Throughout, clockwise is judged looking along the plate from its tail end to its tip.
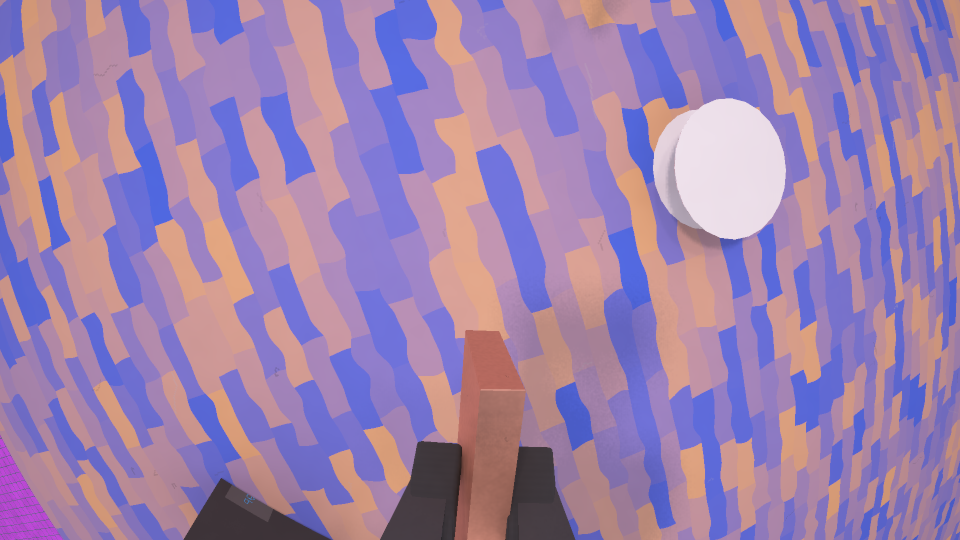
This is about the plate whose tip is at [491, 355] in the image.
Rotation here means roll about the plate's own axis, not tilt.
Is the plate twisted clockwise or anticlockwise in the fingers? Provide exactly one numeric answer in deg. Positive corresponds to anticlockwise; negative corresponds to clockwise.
-8.3
